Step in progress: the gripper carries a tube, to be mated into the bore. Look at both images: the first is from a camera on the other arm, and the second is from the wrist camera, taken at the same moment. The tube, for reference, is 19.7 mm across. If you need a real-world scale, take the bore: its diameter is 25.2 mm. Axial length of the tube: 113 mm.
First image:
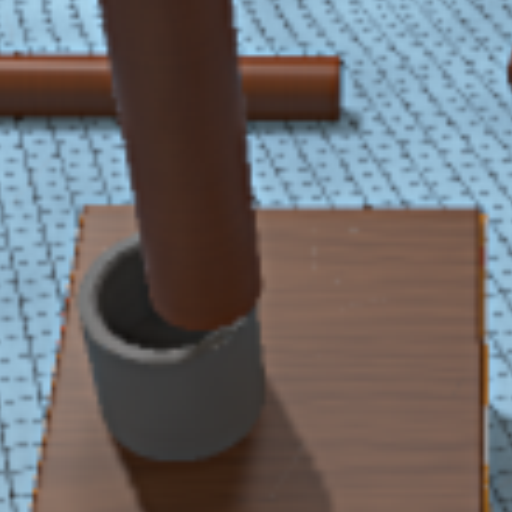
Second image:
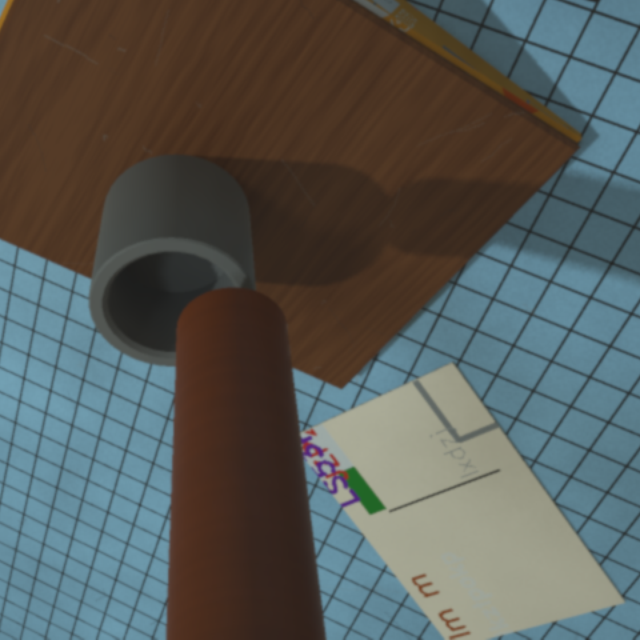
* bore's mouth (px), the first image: (166, 292)
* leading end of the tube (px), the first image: (205, 286)
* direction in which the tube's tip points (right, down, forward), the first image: [0.00, 0.65, 0.76]
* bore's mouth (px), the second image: (172, 307)
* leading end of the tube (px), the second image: (231, 330)
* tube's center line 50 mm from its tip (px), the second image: (243, 586)
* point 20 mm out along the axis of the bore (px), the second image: (169, 382)
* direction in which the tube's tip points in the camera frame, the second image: [-0.01, -0.62, 0.79]
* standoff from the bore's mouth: 10.8 mm
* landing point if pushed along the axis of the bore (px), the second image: (230, 292)
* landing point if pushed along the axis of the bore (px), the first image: (211, 325)
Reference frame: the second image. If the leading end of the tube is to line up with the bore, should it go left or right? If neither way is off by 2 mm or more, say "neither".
left
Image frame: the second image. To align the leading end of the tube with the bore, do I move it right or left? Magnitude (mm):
left, 10.9 mm
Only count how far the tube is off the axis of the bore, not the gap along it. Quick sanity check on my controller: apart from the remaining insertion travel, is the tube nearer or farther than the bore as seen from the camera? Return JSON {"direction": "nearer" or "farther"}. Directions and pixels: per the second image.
{"direction": "nearer"}
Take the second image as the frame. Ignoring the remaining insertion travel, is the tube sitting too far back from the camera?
No.
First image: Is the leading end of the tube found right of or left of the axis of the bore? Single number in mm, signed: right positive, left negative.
7.1
